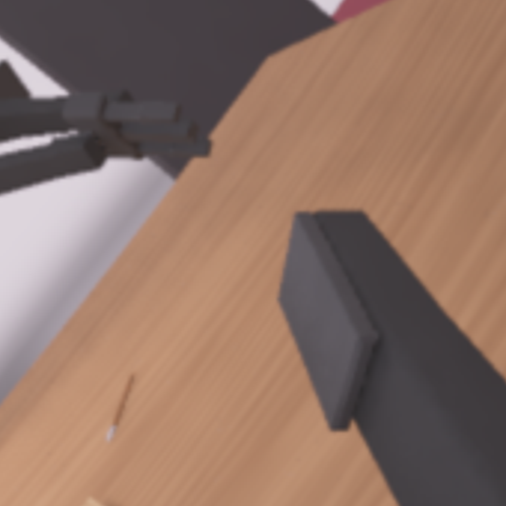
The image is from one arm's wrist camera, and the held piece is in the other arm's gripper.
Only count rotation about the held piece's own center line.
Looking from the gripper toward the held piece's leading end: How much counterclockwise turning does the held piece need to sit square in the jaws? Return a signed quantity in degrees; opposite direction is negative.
23.3
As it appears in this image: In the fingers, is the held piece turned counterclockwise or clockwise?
Counterclockwise
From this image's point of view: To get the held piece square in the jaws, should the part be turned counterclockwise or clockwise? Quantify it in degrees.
Clockwise, 23.3°
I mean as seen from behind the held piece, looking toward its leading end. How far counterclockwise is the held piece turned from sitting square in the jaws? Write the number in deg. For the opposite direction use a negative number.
-23.3
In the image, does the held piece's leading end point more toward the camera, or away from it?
Toward
